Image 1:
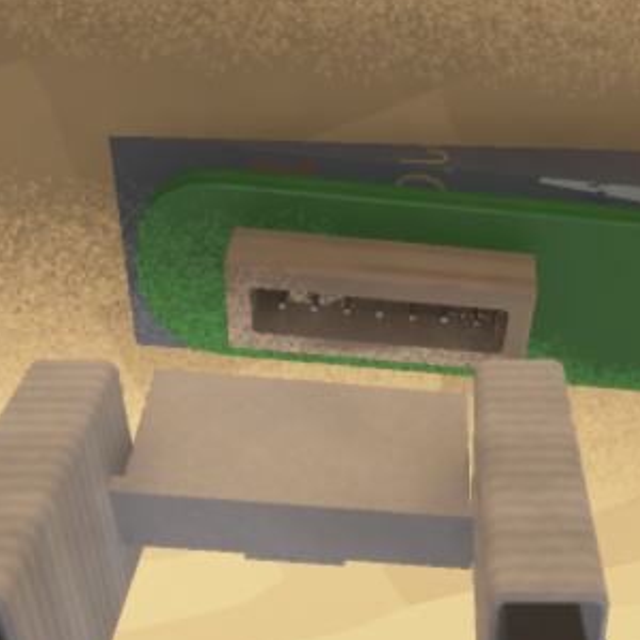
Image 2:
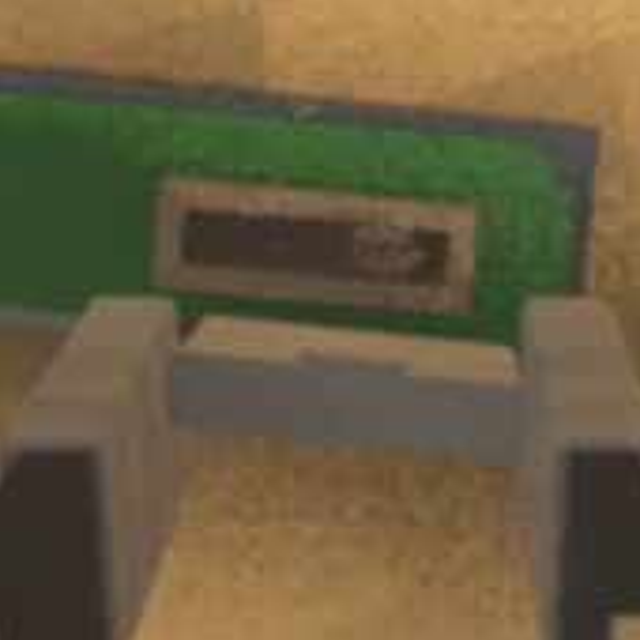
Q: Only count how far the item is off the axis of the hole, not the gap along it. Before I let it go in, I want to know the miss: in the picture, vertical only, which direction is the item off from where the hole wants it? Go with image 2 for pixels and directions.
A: Down

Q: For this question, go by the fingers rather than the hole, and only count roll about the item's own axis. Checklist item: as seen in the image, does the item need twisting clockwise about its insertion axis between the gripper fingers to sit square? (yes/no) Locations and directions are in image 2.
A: No

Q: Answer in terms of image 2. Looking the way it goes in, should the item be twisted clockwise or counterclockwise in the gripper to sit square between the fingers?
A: It should be twisted counterclockwise in the gripper.

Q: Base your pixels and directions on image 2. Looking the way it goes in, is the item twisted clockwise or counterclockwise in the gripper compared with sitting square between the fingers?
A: It's twisted clockwise in the gripper.

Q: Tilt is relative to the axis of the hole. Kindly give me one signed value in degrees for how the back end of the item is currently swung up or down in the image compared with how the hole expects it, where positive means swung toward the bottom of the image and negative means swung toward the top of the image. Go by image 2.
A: +1.5°

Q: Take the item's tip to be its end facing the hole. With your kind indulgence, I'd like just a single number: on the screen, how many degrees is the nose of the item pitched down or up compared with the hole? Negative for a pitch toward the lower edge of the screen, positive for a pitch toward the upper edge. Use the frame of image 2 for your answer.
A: +1.5°

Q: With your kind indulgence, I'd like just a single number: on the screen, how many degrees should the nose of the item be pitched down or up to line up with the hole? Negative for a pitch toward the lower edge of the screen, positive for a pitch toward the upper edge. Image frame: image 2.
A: -1.5°

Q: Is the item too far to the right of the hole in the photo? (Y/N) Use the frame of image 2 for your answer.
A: Y

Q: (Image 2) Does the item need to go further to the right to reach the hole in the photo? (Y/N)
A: N
